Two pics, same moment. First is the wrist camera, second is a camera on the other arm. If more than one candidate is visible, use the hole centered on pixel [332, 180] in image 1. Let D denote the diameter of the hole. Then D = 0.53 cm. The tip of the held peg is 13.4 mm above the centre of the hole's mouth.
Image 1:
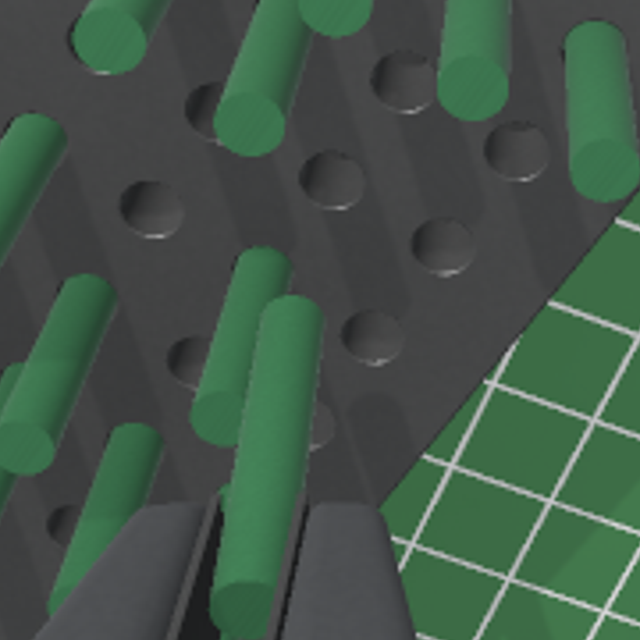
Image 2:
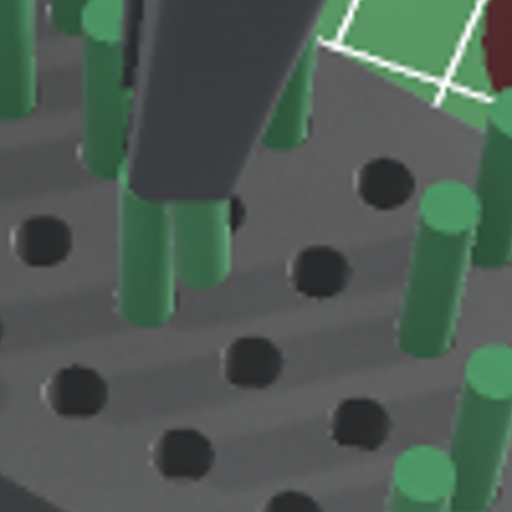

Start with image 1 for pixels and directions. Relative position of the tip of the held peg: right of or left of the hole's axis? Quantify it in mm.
Left, 0.5 mm
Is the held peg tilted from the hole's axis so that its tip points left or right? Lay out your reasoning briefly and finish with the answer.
Tip at [293, 321]
20 mm back along its center line: [264, 512]
If it were straight, that would be at [251, 496]
The difference has a component of 15.7 px right
At about 15.11 px/mm, that's 15.7 / 15.11 = 1.0 mm
Its tail end leans asin(1.0 / 20) = 3° that way, so its tip points left
Answer: Left
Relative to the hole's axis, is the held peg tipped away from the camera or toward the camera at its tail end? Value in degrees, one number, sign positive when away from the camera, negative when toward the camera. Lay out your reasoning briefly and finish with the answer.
Tip at [293, 321]
20 mm back along its center line: [264, 512]
If it were straight, that would be at [251, 496]
The difference has a component of 13.7 px away from the camera
At about 12.1 px/mm, that's 13.7 / 12.1 = 1.1 mm
Its tail end leans asin(1.1 / 20) = 3° that way, so its tip points toward the camera
Answer: 3
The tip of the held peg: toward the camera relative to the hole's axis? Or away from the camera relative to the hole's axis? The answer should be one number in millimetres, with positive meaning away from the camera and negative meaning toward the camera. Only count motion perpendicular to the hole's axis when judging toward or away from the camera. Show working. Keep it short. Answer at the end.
Image 1: tip at [293, 321], hole at [332, 180]
Image 2: tip at [201, 262], hole at [251, 362]
Let g be the gap along the axis, d the offset away from image 1's camera, and s the offset to the right in image 1
s ≈ -0.5 mm
In image 1 it looks 11.1 mm out along the axis: 0.51 g + 0.86 d = 11.1
In image 2 it looks -5.0 mm across the axis (right is positive): -0.99 d - 0.13 s = -5.0
Solving: g = 13.1 mm, d = 5.1 mm
Answer: 5.1
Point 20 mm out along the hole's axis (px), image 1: [300, 318]
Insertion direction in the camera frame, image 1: [0.02, -0.36, 0.93]
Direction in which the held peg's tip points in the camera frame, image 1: [-0.01, -0.42, 0.91]
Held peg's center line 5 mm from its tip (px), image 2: [199, 231]
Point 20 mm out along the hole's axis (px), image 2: [263, 236]
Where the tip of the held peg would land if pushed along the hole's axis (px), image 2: [196, 345]
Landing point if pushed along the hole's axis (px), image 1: [314, 230]
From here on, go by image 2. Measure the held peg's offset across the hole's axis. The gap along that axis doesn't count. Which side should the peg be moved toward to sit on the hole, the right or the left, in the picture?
right
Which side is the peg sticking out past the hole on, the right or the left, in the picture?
left
